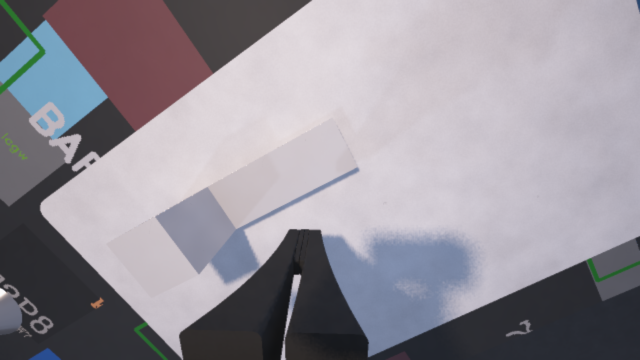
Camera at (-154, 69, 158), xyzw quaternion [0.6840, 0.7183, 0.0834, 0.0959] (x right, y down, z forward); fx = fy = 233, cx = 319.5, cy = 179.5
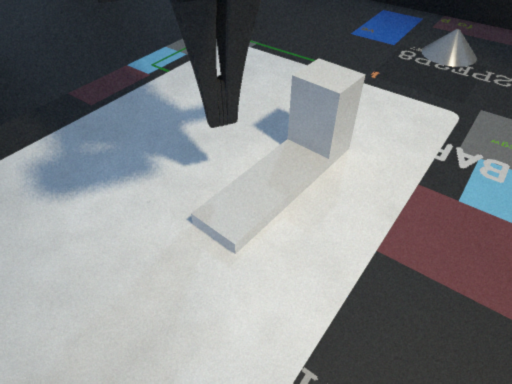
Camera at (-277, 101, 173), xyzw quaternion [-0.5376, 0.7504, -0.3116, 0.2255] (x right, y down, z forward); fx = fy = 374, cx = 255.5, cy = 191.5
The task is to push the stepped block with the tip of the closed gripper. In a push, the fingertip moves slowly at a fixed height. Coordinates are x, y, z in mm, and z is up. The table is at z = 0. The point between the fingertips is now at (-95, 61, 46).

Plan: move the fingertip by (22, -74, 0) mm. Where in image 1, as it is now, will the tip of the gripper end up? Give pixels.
(171, 264)

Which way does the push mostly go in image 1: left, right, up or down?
left

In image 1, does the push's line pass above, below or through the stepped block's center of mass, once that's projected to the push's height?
Below it

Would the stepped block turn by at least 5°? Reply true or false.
true

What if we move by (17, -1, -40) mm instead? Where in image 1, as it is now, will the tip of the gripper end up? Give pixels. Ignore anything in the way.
(308, 229)

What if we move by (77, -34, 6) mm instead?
(242, 356)

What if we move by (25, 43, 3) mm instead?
(382, 284)

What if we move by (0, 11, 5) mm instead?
(326, 240)

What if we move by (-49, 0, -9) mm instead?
(309, 140)

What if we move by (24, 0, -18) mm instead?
(306, 255)
